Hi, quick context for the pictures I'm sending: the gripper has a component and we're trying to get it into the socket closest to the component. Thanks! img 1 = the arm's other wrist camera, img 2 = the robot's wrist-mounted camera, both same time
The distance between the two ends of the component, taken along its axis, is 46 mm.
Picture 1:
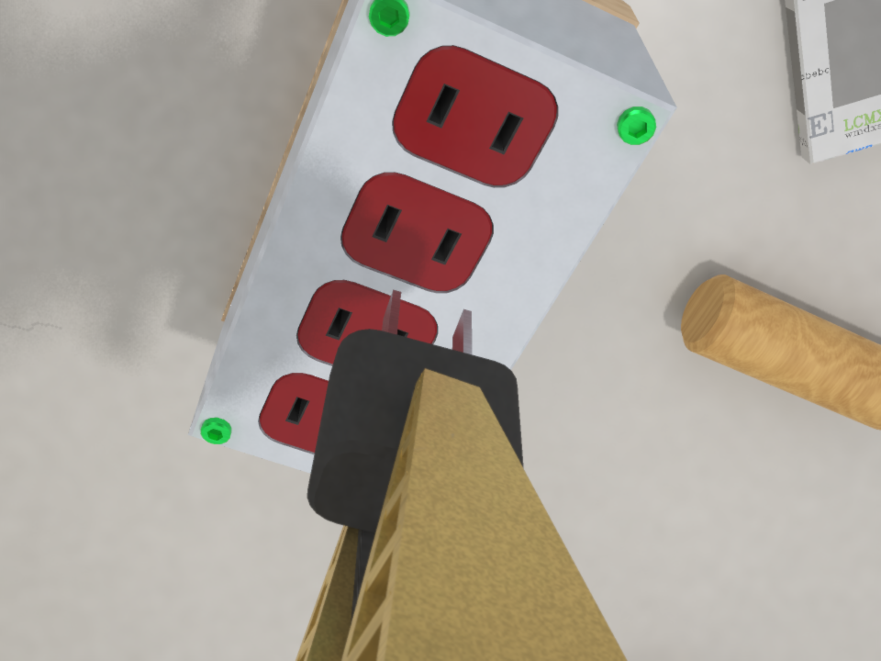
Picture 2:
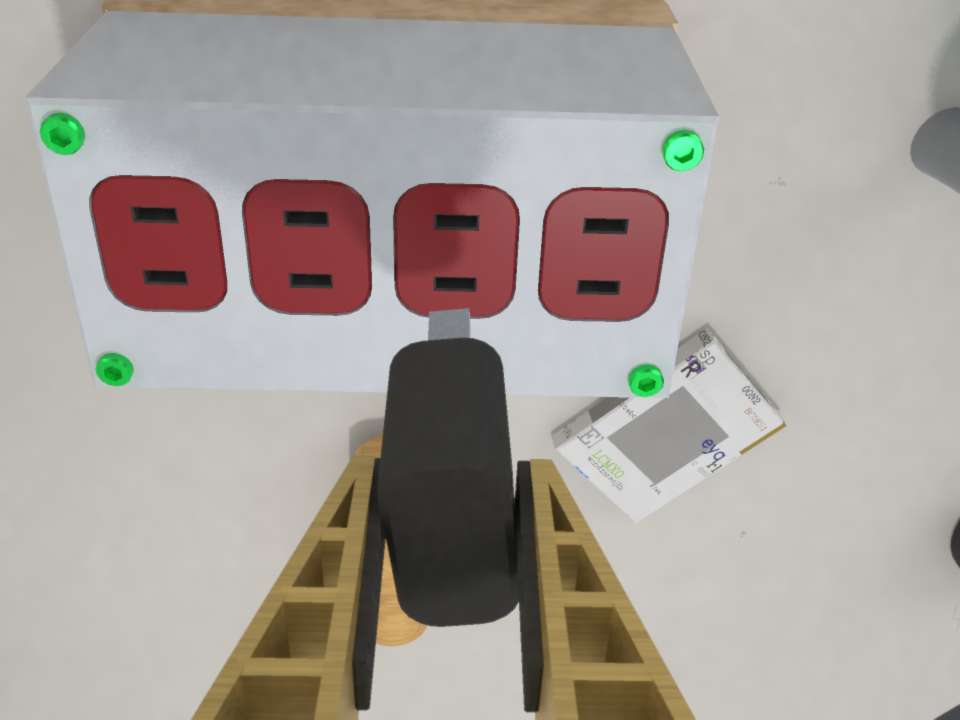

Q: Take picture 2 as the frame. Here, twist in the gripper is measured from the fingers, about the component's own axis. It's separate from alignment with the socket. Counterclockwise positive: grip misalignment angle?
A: +7°
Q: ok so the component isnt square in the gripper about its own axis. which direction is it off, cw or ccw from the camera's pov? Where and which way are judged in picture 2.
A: ccw
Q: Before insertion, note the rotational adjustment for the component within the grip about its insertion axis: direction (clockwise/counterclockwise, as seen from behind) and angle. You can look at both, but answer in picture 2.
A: Clockwise, 7°
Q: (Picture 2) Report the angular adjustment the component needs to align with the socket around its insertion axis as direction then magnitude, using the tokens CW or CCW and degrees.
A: CW 7
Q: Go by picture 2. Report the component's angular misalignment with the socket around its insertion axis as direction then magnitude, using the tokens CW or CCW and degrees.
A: CCW 7
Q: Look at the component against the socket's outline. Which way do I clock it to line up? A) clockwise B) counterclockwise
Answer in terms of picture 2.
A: A
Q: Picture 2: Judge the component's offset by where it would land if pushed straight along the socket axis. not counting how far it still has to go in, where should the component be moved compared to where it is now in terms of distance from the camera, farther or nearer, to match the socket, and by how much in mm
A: nearer, 2.6 mm
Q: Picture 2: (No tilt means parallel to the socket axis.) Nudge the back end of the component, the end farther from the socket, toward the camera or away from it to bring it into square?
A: Away from it
